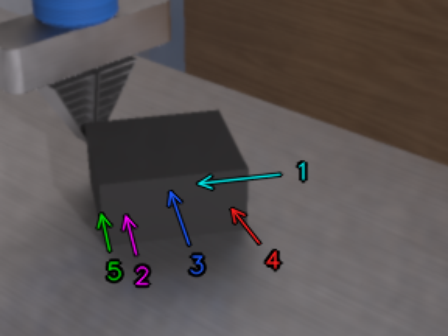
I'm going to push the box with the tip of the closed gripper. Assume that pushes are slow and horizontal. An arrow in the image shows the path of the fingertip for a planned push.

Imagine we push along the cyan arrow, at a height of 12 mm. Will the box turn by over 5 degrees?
No.
